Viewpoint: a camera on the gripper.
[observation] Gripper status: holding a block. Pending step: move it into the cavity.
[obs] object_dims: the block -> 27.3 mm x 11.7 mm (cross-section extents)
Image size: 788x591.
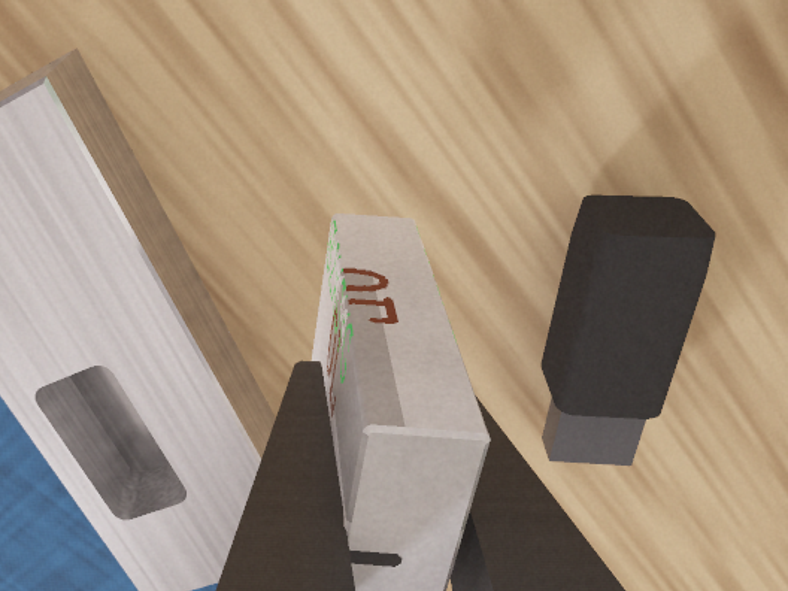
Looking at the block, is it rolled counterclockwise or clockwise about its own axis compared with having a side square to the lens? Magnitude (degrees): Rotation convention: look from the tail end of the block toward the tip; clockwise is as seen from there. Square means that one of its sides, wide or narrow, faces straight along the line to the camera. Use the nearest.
18° clockwise
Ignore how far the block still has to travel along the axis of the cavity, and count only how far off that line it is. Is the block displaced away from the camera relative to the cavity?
No
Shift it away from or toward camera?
Away
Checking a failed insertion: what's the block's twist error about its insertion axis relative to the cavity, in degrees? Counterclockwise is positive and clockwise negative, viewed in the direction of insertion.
-30°
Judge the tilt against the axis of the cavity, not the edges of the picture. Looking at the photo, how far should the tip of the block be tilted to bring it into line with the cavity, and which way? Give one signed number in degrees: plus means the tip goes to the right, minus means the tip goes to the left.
4°
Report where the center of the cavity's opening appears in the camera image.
(112, 447)
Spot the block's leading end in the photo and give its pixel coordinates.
(359, 302)
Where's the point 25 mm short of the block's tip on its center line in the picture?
(375, 392)
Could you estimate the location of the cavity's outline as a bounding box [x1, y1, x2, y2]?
[28, 360, 192, 523]
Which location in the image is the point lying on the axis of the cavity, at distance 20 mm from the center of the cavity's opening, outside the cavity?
(87, 520)
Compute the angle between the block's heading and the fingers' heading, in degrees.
12
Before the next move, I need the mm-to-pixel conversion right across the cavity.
5.7
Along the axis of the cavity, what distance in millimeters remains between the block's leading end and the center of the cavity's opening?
2.3 mm
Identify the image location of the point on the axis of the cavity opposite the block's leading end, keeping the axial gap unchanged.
(110, 455)
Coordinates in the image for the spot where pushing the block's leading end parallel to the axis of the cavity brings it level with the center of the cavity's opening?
(358, 296)
